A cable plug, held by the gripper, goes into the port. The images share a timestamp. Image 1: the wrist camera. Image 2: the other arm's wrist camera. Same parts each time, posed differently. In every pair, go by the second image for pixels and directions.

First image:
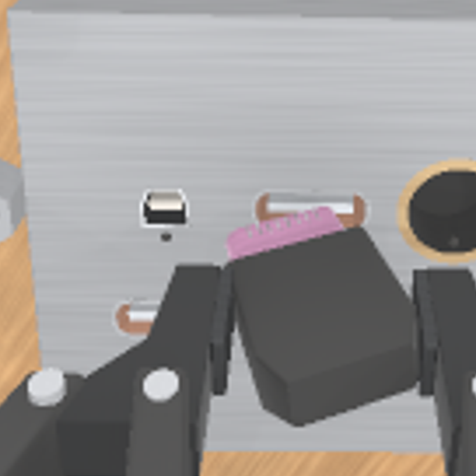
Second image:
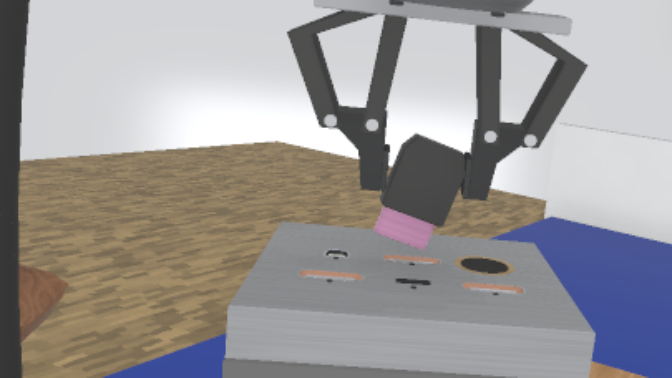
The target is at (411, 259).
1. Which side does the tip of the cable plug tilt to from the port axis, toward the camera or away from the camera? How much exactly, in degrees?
toward, 2 degrees
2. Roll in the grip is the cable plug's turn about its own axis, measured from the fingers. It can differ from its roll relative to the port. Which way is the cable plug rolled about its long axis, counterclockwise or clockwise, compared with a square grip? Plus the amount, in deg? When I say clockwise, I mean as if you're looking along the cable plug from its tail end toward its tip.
counterclockwise, 7 degrees
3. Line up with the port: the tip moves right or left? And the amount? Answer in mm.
right, 5.5 mm
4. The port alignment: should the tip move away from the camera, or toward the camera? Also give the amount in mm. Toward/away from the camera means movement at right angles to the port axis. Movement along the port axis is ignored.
away, 0.4 mm
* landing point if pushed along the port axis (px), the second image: (397, 258)

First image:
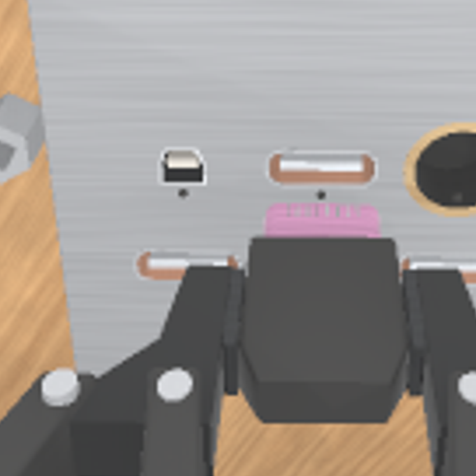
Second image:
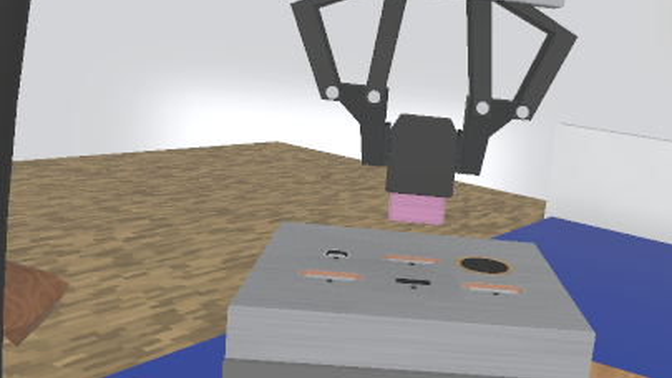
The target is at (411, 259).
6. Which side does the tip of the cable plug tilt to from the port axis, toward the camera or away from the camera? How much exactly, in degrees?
0 degrees
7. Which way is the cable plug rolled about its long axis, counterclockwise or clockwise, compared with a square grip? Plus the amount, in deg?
0 degrees
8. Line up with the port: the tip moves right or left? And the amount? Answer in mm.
0.0 mm
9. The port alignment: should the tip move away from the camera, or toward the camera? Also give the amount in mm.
0.0 mm
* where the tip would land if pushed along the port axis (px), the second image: (411, 259)

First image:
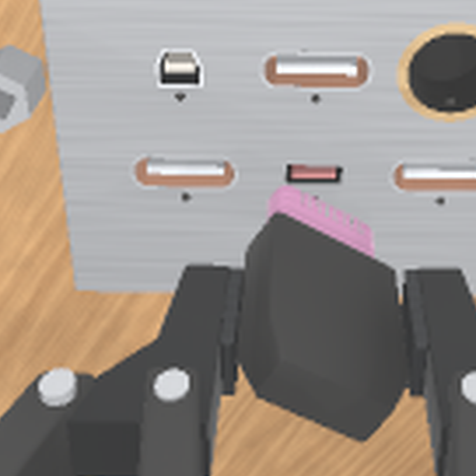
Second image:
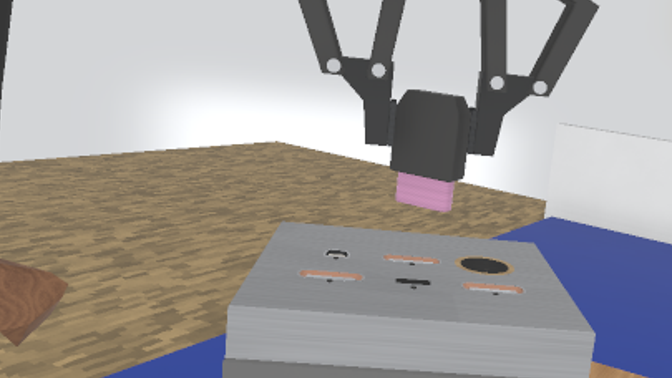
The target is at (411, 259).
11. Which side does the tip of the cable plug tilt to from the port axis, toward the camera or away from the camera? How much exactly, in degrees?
0 degrees
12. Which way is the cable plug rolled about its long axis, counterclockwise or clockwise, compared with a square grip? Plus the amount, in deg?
clockwise, 31 degrees
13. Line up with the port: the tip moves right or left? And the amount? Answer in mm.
left, 2.1 mm
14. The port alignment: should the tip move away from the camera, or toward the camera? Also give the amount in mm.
away, 17.1 mm
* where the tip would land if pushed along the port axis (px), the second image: (415, 273)

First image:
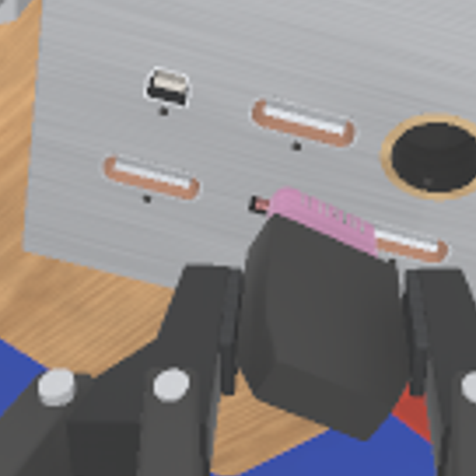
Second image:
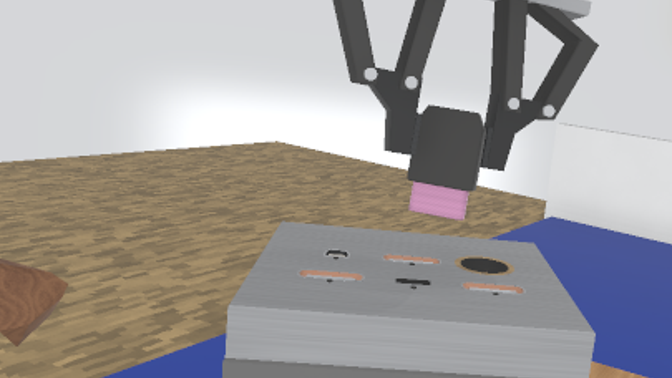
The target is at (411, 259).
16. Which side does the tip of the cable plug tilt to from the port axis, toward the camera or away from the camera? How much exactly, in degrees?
toward, 8 degrees
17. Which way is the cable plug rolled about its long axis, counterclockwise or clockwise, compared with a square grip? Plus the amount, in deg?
clockwise, 28 degrees
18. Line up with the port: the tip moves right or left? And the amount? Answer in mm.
left, 7.6 mm
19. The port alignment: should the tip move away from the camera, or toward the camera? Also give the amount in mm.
away, 4.1 mm
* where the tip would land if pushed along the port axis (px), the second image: (430, 264)

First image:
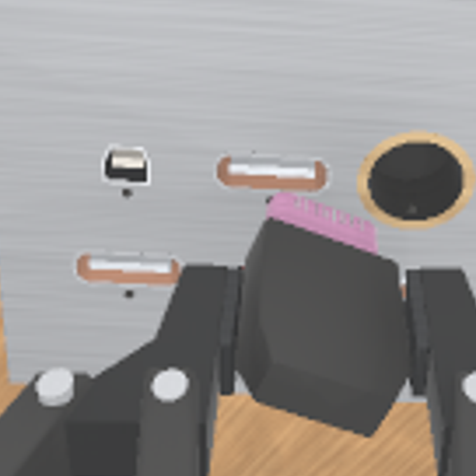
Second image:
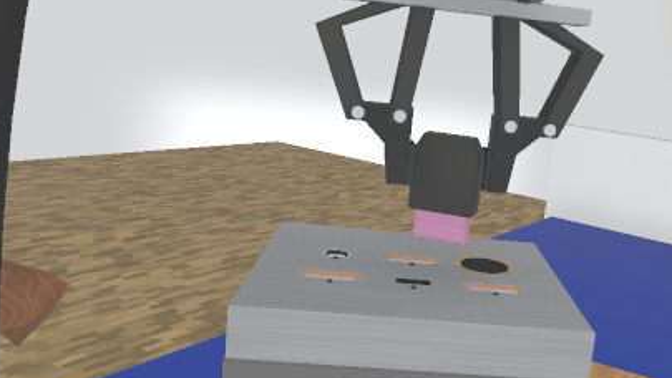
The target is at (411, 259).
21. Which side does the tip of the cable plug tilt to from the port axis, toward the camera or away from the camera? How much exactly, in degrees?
toward, 1 degree
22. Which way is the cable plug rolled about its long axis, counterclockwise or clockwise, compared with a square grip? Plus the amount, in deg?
clockwise, 23 degrees
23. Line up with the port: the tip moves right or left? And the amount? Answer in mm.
left, 10.2 mm
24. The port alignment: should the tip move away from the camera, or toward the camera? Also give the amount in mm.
away, 2.0 mm
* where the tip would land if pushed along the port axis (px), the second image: (437, 263)

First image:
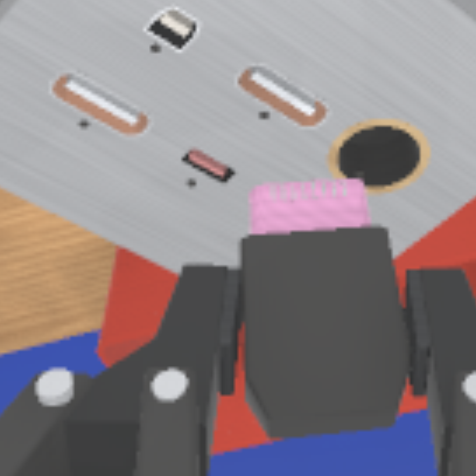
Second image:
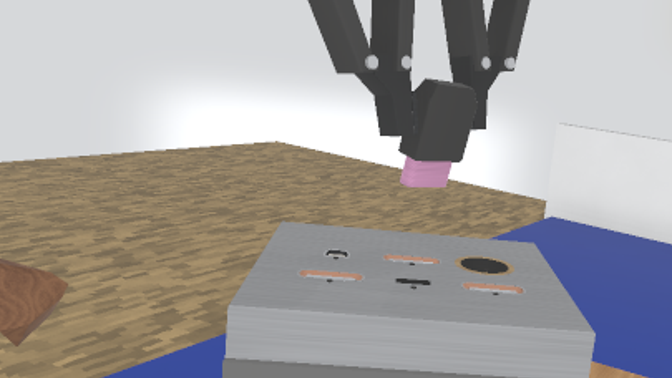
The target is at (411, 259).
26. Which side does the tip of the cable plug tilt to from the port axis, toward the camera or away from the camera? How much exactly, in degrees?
away, 4 degrees
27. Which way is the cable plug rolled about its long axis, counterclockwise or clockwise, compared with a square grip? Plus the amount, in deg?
clockwise, 1 degree
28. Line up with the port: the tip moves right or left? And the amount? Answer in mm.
left, 1.5 mm
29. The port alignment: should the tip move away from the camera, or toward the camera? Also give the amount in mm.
toward, 4.0 mm
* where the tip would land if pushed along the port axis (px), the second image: (415, 256)
